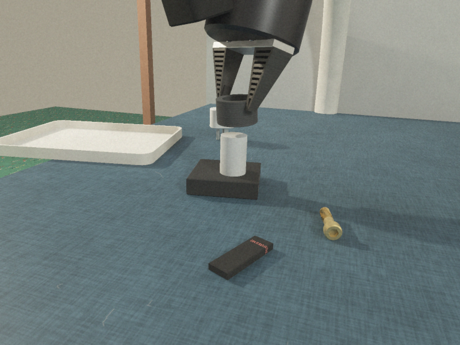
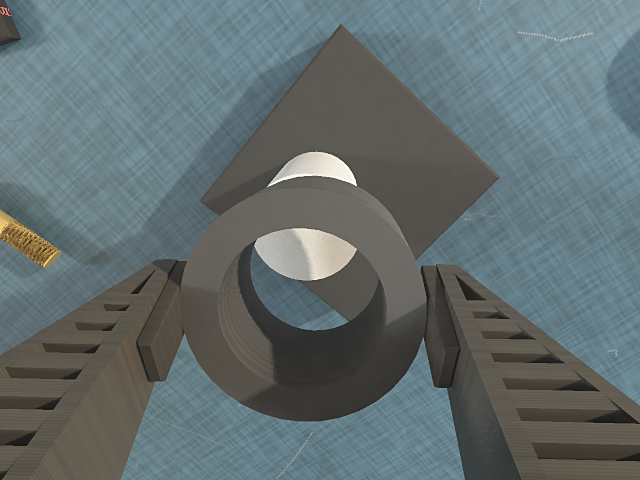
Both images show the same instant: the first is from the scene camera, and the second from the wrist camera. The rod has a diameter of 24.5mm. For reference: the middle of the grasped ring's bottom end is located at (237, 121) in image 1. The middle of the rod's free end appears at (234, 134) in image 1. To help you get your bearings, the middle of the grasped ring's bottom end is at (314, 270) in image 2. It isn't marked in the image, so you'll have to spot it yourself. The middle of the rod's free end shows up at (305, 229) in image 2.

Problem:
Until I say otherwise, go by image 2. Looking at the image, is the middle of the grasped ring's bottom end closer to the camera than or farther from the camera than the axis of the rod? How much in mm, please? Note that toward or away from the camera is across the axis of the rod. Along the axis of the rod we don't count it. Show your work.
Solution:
Image 2: leading end at (314, 270), rod at (305, 229)
Image 1: leading end at (237, 121), rod at (234, 134)
Let g be the gap along the axis, d the offset away from image 2's camera, and s the offset to the right in image 2
s ≈ 3.7 mm
In image 2 it looks 7.3 mm out along the axis: 0.31 g + 0.95 d - 0.06 s = 7.3
In image 1 it looks 12.0 mm out along the axis: 0.97 g + 0.08 d + 0.21 s = 12.0
Solving: g = 11.2 mm, d = 4.3 mm
So: farther, 4.3 mm

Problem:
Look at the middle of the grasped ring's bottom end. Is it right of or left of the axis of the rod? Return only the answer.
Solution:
right

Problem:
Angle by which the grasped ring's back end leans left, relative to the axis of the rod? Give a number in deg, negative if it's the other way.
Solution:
2

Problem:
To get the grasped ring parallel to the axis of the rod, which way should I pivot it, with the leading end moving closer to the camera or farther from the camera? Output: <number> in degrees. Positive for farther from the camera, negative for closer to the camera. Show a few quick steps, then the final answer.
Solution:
Leading end at (314, 270)
20 mm back along its center line: (302, 307)
If it were straight, that would be at (305, 318)
The difference has a component of 10.4 px closer to the camera
At about 5.77 px/mm, that's 10.4 / 5.77 = 1.8 mm
Its back end leans asin(1.8 / 20) = 5° that way, so its leading end points farther from the camera
So: -5

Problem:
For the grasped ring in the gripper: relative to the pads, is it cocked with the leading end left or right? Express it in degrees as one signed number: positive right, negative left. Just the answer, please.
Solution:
2
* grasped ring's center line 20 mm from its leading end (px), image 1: (236, 100)
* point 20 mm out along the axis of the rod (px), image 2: (295, 262)
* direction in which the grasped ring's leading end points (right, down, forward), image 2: [0.06, -0.22, 0.97]
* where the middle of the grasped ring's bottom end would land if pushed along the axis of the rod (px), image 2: (317, 251)
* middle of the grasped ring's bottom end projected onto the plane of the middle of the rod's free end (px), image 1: (236, 133)

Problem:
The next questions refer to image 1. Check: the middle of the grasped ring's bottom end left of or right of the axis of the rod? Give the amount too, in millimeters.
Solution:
right, 2.6 mm

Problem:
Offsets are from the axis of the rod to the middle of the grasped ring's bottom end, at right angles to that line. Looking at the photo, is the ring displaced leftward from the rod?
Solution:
No
